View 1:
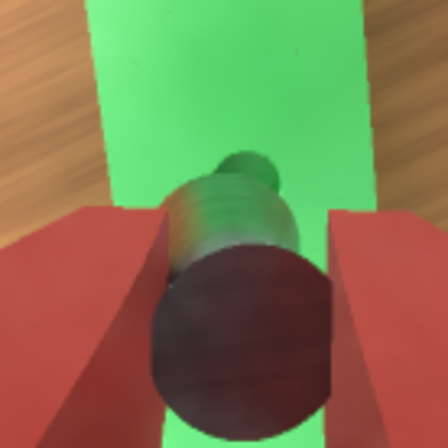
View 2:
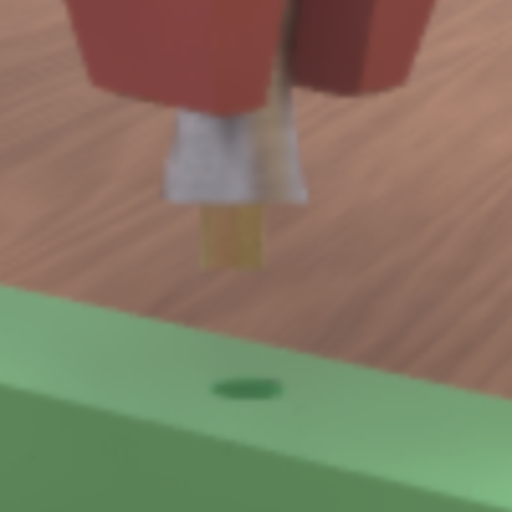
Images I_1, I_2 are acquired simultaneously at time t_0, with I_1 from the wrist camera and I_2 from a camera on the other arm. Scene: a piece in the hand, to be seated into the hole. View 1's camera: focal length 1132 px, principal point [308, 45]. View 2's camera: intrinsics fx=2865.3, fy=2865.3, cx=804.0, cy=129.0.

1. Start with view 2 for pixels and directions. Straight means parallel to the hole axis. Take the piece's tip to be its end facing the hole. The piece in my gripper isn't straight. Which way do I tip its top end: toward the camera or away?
Toward the camera.
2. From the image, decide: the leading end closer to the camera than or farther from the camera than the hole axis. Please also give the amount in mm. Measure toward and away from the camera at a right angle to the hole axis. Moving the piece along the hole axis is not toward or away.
1.5 mm closer
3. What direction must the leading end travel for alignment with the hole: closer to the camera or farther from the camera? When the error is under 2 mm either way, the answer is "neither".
neither
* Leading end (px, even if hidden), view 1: [216, 232]
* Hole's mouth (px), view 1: [246, 185]
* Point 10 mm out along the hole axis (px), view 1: [243, 229]
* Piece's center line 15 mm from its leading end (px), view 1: [233, 287]
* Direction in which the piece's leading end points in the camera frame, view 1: [-0.16, -0.10, 0.98]
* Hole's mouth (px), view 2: [247, 388]
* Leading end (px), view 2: [232, 267]
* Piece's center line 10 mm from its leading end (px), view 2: [234, 150]
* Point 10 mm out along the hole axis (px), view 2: [251, 276]
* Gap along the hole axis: 11.1 mm
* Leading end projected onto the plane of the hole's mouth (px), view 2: [227, 392]
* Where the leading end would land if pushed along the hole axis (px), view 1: [223, 183]
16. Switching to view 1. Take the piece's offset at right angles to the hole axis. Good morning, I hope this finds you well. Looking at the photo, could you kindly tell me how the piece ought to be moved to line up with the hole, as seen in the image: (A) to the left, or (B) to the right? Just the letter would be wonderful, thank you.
B
